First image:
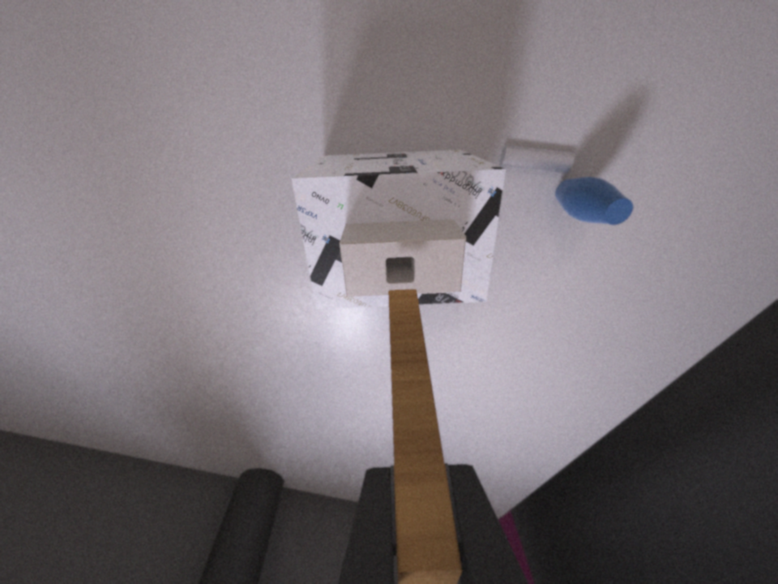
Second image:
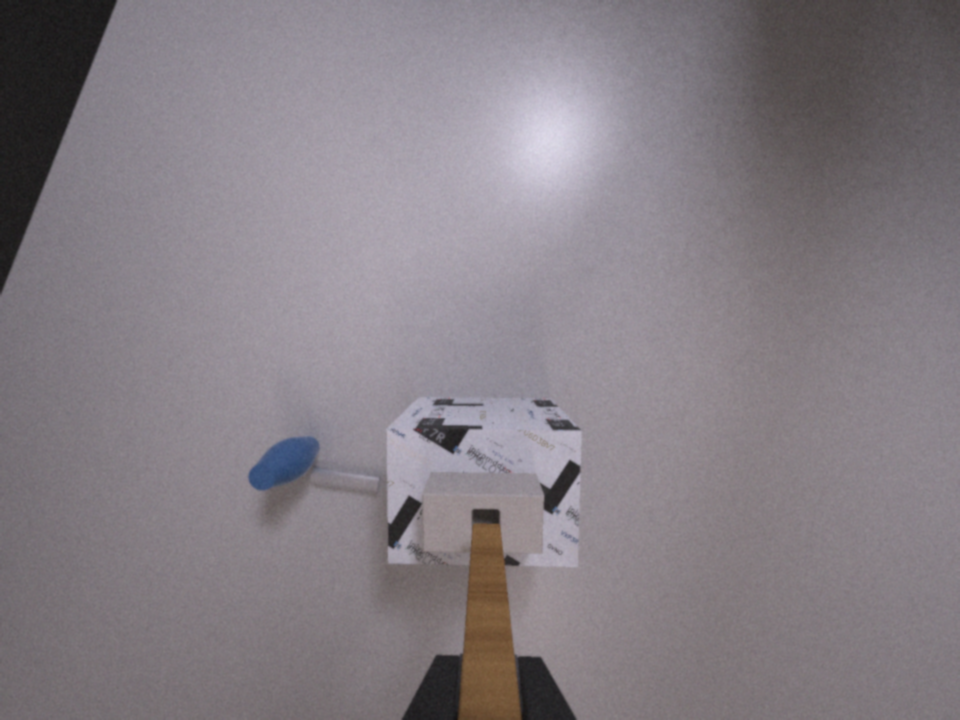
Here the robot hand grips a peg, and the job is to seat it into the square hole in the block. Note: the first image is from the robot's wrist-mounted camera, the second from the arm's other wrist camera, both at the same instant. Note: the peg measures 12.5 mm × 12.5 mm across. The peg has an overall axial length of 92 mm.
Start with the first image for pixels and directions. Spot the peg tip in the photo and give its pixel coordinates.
(402, 300)
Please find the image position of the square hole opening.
(400, 270)
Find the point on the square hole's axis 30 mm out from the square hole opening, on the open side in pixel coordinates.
(404, 302)
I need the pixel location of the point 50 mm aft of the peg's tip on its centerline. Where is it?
(411, 398)
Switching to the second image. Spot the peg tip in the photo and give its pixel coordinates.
(486, 538)
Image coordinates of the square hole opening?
(485, 523)
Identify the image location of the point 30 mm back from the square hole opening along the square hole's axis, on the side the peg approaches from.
(485, 559)
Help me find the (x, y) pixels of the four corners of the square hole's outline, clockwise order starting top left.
(471, 509), (500, 509), (499, 537), (471, 536)
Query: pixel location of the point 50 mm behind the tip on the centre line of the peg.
(487, 610)
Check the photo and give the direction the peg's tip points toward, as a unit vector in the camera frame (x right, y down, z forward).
[0.01, 0.03, 1.00]
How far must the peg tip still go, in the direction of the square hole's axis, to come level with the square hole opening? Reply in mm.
21 mm
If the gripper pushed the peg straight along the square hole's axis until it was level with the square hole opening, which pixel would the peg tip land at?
(486, 514)
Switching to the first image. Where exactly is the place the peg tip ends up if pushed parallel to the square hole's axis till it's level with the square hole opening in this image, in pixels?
(399, 278)
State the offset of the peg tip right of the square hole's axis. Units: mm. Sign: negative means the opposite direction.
-1
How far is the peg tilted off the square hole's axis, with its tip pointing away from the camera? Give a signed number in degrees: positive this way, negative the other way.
-6
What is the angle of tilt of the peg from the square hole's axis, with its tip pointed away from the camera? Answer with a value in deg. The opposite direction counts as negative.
-6
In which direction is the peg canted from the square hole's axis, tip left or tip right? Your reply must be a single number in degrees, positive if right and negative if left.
1
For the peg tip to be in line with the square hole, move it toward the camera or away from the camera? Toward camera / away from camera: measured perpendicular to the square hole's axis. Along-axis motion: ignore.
toward
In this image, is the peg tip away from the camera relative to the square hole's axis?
yes
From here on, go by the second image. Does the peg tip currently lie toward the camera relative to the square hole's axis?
yes
